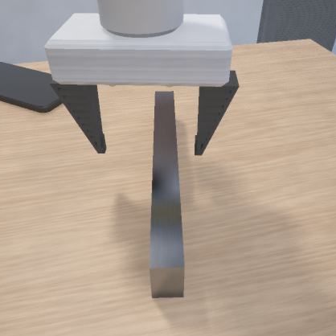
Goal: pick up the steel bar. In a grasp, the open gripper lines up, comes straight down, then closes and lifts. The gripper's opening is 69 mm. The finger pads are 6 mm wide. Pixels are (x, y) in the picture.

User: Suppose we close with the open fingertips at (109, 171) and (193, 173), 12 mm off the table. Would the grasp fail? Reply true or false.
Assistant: false
